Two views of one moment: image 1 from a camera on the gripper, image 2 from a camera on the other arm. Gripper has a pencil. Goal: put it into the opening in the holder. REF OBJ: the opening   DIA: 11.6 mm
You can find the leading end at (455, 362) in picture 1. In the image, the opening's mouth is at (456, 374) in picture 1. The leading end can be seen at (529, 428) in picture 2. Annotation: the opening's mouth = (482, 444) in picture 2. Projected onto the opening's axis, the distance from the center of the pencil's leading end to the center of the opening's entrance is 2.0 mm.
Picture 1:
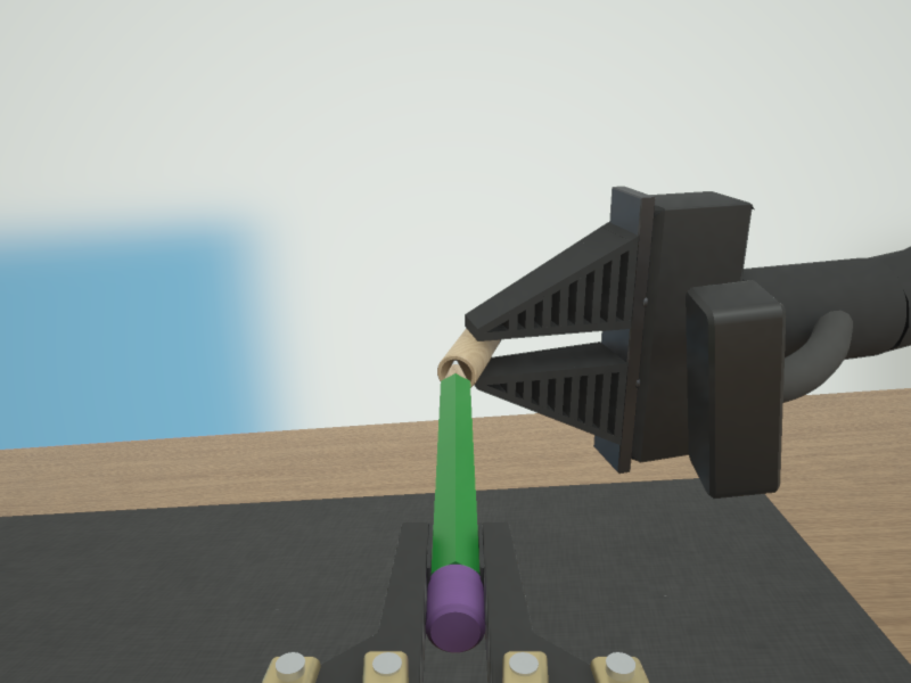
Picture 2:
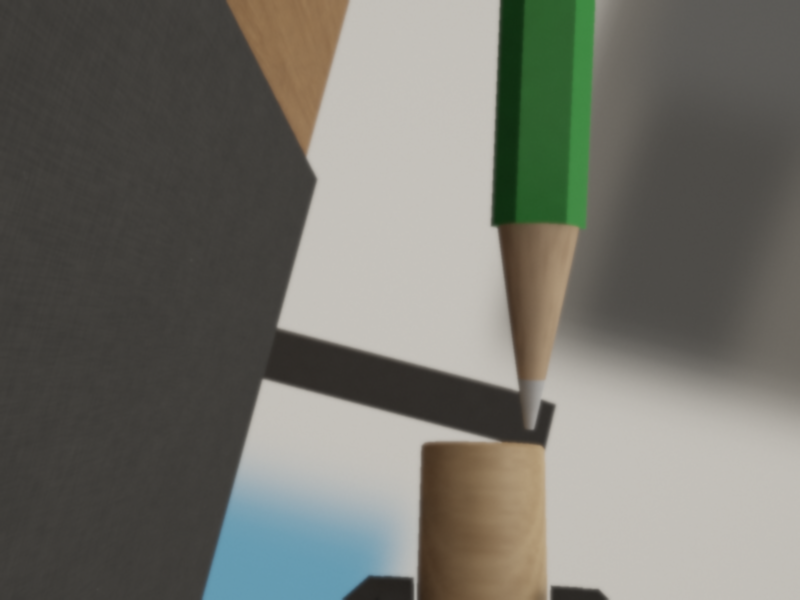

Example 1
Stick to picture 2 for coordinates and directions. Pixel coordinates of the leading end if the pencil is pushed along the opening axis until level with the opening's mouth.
(529, 446)
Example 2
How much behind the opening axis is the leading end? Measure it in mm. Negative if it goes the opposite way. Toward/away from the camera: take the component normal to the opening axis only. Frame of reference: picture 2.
0
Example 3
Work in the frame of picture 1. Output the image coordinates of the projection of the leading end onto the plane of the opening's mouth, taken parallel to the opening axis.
(457, 360)
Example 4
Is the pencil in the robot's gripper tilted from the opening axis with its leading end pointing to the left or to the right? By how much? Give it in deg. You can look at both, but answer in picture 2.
Left, 2.5°
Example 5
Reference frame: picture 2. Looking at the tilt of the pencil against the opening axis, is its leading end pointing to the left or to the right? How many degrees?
Left, 2.5°
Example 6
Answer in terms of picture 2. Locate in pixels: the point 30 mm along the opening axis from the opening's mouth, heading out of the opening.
(483, 210)
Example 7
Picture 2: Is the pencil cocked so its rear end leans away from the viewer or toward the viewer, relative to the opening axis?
Toward
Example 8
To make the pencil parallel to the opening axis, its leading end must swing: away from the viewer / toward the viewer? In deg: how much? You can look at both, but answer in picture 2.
Toward, 15.8°
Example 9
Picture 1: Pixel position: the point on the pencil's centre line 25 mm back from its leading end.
(455, 390)
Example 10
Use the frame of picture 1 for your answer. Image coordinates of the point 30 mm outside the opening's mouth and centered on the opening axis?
(430, 411)
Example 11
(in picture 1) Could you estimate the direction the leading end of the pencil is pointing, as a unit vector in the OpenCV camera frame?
[0.00, -0.34, 0.94]
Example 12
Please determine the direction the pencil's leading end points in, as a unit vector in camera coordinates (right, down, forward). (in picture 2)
[-0.04, 1.00, 0.02]
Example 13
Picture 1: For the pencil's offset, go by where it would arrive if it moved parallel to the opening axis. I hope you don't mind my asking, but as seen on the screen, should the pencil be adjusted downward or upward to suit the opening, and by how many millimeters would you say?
Downward, 5 mm
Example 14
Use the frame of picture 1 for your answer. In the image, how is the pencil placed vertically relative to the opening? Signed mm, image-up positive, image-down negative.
+5 mm
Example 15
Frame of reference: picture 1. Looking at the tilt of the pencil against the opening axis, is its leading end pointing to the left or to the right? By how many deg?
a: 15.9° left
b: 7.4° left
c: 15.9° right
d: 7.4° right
a
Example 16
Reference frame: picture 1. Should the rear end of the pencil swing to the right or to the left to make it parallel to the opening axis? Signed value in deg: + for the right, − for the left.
-15.9
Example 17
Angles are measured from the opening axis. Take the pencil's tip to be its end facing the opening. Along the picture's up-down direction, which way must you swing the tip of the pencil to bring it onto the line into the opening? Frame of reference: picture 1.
Upward
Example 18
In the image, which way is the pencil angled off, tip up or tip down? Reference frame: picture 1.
Tip down
